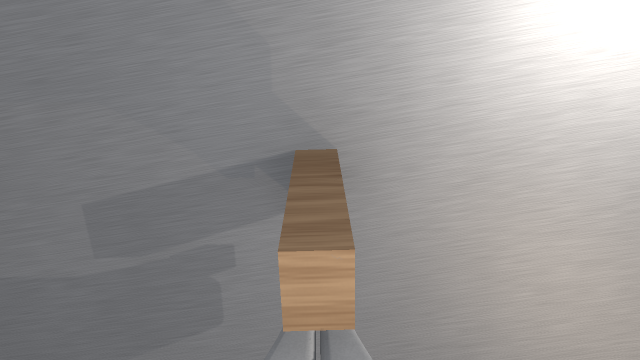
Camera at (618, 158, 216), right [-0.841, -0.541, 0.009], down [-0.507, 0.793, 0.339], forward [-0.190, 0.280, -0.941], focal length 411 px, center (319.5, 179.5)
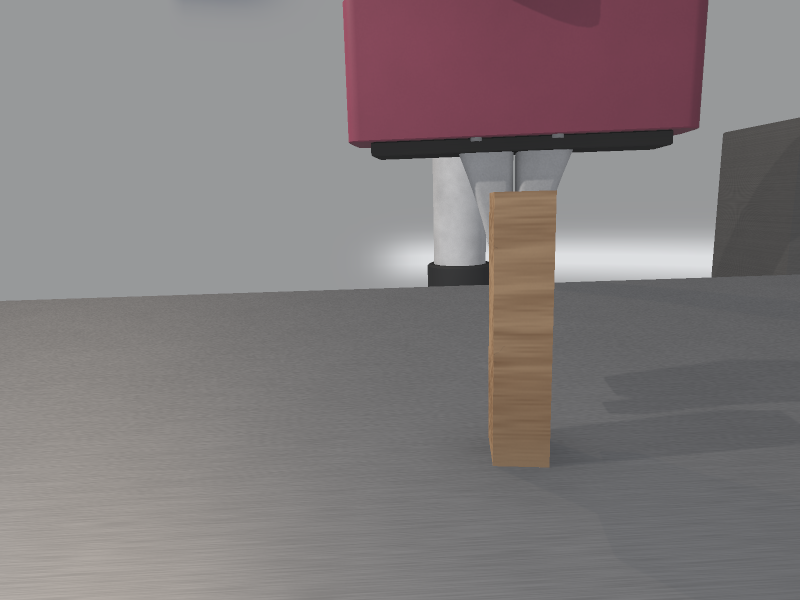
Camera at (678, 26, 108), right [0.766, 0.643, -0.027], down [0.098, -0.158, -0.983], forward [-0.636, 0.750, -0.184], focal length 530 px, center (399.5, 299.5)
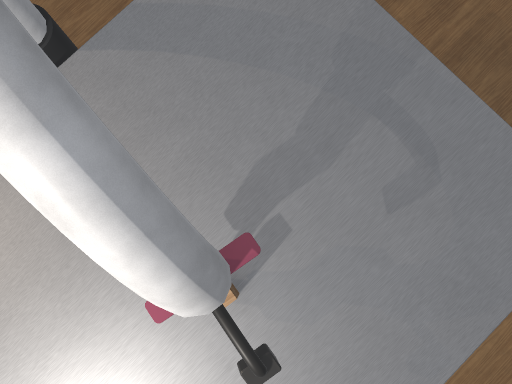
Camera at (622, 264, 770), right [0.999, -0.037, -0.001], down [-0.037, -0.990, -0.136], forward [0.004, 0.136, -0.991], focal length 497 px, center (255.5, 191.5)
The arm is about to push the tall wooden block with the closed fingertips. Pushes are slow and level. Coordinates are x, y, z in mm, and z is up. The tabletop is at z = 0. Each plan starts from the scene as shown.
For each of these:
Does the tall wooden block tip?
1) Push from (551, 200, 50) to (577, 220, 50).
Yes.
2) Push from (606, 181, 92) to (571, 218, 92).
Yes.
